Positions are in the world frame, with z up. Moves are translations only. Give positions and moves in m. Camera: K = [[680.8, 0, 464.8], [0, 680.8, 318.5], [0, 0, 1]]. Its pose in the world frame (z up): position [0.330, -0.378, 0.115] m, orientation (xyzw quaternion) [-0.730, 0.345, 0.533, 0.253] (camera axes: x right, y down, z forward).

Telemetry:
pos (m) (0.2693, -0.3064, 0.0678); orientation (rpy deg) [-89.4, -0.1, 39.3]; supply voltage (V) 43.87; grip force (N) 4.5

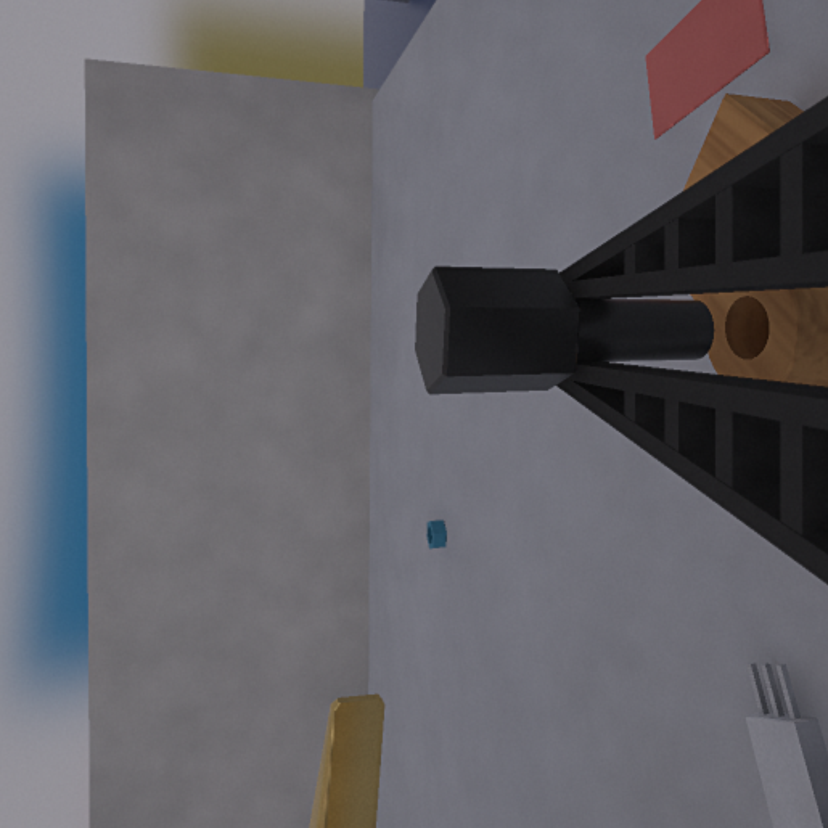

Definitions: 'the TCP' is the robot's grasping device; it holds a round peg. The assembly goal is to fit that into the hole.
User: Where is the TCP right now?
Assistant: (0.2693, -0.3064, 0.0678)

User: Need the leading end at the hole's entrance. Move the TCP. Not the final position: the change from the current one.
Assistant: (0.0002, 0.0002, -0.0099)
